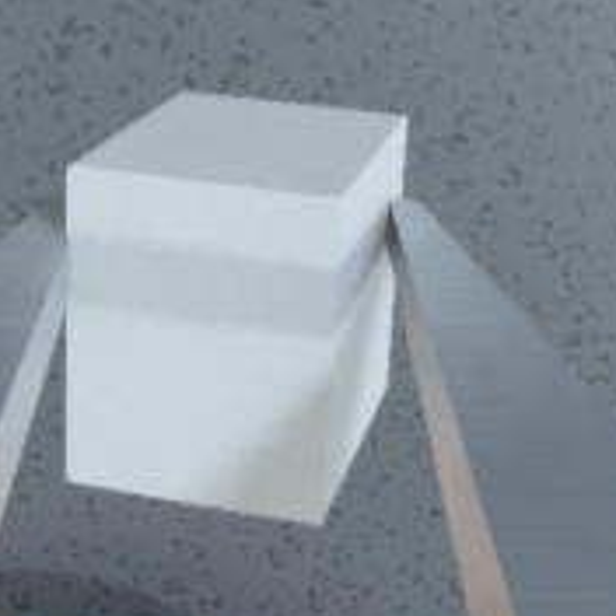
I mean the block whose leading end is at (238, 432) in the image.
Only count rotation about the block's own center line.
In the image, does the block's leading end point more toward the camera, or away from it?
away

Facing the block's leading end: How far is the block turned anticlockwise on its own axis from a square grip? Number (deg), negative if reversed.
15

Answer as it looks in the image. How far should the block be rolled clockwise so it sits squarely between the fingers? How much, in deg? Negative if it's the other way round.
-15
